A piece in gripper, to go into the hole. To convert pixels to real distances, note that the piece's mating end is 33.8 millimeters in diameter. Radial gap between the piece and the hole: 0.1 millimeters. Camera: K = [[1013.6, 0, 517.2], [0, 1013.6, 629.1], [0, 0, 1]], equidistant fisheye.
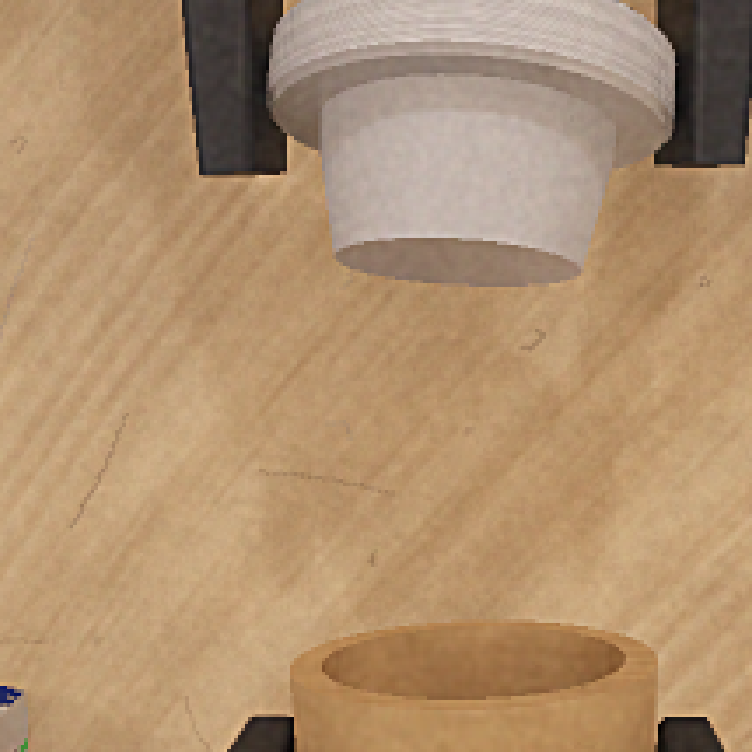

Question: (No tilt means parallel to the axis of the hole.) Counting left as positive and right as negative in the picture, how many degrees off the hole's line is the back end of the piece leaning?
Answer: -5°
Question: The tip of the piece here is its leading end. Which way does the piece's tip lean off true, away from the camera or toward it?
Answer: Toward
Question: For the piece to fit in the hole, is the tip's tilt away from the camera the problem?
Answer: No
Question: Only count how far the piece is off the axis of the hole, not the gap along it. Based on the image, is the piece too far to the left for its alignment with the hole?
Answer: Yes
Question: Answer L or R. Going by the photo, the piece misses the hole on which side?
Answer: L
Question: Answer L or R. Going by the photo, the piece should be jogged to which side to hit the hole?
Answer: R
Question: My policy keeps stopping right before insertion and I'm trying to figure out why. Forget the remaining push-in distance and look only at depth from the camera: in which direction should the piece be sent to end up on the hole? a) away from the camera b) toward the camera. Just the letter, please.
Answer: b
